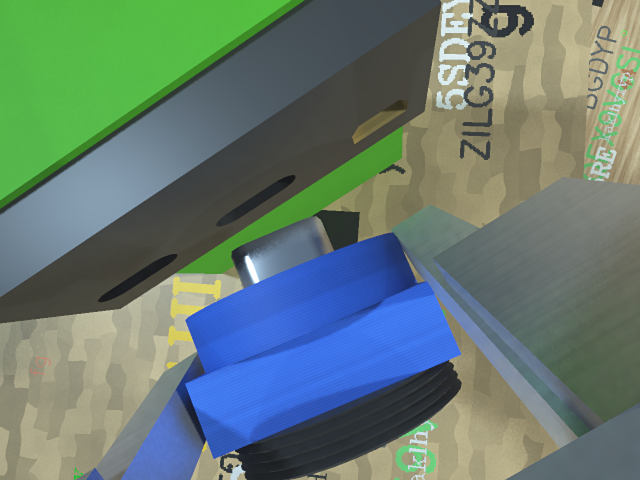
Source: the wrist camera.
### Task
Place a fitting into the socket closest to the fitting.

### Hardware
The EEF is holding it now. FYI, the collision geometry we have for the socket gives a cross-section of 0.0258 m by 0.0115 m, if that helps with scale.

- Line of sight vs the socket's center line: 75°
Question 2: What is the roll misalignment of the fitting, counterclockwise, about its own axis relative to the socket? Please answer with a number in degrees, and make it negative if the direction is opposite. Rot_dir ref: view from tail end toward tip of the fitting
-6
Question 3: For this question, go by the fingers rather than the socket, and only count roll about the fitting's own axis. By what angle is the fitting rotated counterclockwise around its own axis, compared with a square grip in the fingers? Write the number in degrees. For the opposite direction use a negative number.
-6
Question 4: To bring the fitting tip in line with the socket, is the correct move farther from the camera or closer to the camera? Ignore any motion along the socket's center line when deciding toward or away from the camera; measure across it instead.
Farther
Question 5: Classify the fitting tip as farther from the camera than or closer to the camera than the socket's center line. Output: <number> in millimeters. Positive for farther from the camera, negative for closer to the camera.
-5.4
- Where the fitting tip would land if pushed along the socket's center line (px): [251, 197]
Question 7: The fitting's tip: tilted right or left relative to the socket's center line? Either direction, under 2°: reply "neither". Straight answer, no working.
Right
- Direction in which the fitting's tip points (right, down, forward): [-0.39, -0.91, 0.12]
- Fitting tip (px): [274, 234]
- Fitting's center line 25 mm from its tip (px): [311, 323]
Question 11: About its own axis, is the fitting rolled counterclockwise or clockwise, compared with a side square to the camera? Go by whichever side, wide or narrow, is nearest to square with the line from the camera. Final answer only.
Counterclockwise
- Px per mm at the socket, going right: 3.7
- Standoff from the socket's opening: 11.6 mm
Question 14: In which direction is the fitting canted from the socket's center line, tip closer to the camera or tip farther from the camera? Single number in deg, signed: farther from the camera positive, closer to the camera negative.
-1
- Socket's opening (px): [256, 201]
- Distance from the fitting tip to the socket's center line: 5.4 mm
